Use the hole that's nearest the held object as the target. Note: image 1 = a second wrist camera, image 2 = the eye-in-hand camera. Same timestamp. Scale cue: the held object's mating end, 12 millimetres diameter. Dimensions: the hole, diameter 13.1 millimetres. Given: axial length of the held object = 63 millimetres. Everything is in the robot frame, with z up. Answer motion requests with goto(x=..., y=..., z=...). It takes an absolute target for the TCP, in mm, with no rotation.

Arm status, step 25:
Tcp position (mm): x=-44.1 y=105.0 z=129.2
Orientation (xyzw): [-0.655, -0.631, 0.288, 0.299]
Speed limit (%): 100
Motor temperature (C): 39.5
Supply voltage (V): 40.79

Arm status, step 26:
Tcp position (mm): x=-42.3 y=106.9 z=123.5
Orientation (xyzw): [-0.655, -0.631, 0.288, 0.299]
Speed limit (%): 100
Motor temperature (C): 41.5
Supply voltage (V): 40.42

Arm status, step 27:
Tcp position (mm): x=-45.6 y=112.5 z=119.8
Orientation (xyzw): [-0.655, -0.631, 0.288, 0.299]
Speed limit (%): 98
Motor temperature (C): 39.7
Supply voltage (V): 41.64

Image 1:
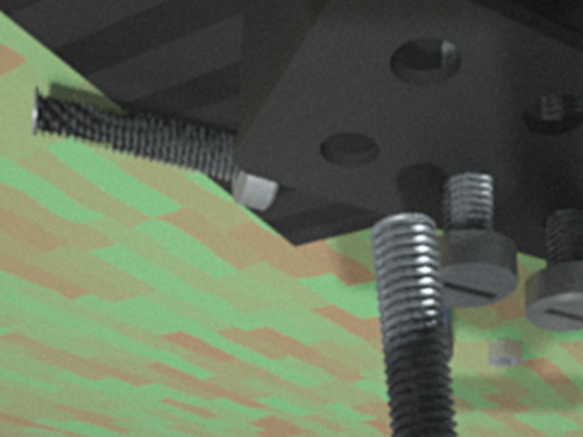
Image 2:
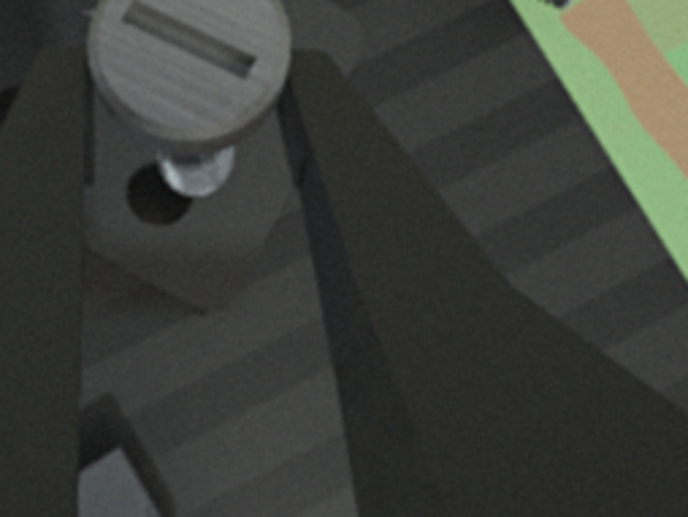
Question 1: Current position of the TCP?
x=-45.6 y=112.5 z=119.8
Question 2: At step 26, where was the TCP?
x=-42.3 y=106.9 z=123.5
